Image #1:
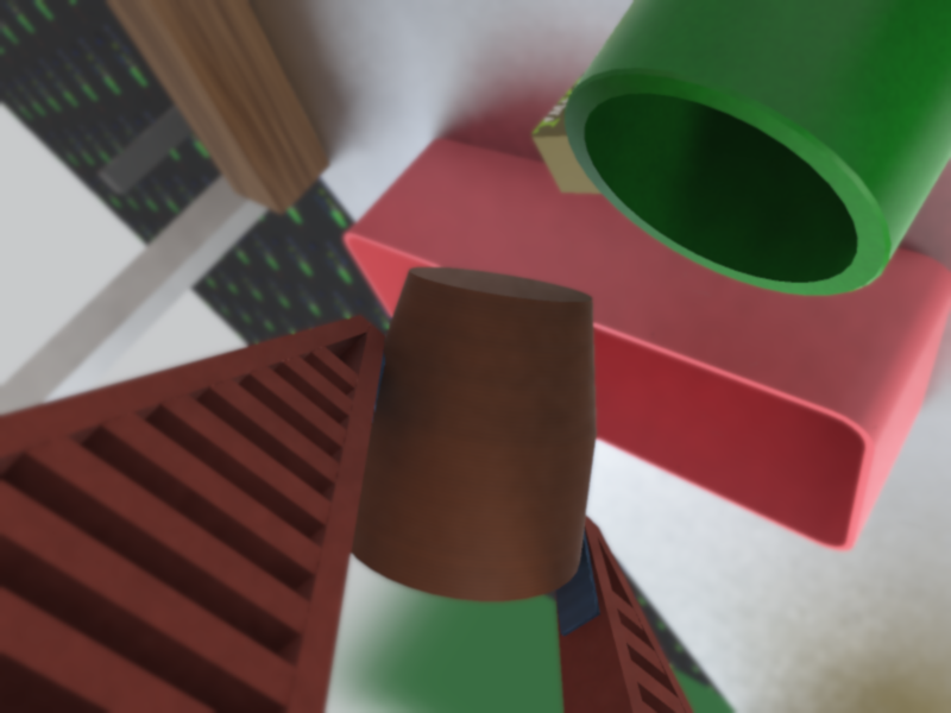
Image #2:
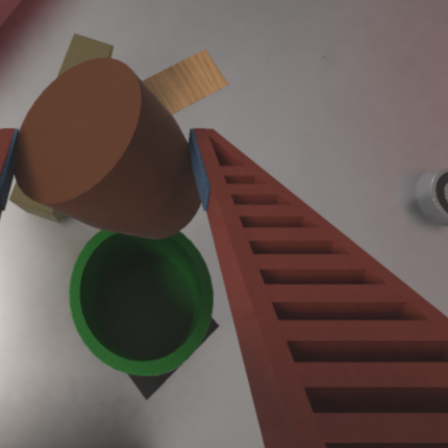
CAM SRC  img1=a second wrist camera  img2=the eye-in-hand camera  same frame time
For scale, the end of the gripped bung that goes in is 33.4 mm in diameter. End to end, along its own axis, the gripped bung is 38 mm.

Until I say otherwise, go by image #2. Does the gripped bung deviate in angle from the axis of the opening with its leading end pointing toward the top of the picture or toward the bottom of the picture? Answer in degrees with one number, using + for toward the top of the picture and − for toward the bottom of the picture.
-8
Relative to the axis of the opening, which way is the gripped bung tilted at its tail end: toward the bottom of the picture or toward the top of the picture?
Up
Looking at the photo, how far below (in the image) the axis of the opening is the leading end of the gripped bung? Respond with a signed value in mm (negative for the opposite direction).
-22.2
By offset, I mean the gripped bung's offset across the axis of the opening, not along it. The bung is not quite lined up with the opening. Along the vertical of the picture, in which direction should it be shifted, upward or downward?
Downward
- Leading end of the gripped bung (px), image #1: [500, 283]
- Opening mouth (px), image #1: [709, 197]
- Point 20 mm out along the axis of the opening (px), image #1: [619, 338]
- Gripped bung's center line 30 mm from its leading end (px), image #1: [468, 486]
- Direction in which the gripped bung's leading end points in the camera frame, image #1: [0.15, -0.97, -0.21]
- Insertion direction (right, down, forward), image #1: [0.55, -0.83, 0.13]
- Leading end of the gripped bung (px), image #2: [161, 191]
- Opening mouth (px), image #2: [139, 290]
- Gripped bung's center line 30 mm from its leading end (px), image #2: [94, 141]
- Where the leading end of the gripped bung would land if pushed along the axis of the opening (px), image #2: [161, 209]
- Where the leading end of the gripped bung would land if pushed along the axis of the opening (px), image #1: [571, 177]
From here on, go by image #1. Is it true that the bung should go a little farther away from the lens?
No
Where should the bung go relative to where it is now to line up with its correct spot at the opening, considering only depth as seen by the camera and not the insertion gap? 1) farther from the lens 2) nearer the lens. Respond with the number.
2
